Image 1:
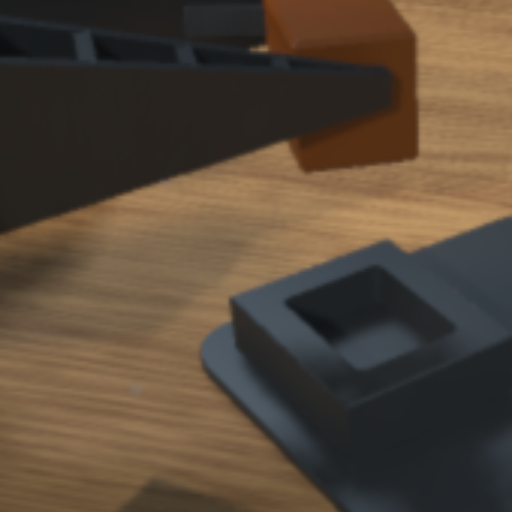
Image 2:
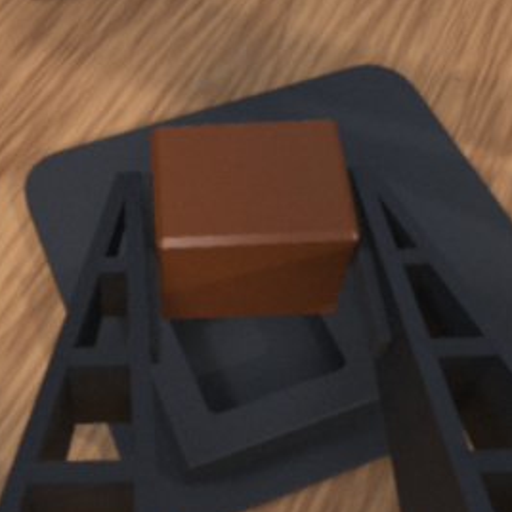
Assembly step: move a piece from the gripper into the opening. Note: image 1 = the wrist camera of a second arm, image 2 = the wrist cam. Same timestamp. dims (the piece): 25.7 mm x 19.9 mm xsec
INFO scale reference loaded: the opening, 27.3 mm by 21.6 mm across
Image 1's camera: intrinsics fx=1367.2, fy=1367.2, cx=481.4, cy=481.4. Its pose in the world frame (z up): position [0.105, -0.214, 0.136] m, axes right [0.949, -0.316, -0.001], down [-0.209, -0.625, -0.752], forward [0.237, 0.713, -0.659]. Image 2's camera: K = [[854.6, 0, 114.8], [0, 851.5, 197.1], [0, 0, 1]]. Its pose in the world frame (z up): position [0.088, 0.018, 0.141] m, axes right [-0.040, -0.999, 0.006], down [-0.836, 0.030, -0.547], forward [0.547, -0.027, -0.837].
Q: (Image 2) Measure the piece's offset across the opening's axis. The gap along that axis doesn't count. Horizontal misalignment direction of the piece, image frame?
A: left
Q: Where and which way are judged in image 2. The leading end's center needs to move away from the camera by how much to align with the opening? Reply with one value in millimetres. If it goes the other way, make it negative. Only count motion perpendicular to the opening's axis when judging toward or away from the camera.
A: +3.4
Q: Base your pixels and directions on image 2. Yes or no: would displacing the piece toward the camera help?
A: No
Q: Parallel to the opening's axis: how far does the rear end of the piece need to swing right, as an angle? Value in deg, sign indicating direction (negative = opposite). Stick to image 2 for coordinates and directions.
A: +4
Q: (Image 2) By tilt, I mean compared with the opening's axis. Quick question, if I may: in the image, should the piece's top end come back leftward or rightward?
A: It should come back 4° rightward.
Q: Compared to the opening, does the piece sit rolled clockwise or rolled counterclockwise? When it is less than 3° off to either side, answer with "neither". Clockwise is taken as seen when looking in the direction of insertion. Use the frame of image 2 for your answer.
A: Clockwise
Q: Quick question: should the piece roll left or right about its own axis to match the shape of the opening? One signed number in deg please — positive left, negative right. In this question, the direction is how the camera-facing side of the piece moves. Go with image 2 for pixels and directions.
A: -19
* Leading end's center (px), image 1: [344, 138]
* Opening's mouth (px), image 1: [369, 314]
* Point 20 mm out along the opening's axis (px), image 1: [363, 218]
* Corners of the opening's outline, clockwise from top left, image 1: [280, 300], [378, 263], [461, 329], [359, 372]
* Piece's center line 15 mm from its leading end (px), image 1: [339, 51]
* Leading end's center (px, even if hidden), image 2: [239, 260]
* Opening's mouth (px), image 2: [255, 338]
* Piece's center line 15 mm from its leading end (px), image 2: [246, 205]
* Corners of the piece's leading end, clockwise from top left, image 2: [158, 214], [309, 208], [327, 310], [164, 316]
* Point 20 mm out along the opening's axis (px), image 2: [272, 289]
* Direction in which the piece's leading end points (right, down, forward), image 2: [0.05, 0.57, 0.82]
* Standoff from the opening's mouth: 31.7 mm
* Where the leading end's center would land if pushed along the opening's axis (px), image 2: [217, 343]
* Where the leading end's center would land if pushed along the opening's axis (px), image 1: [355, 294]
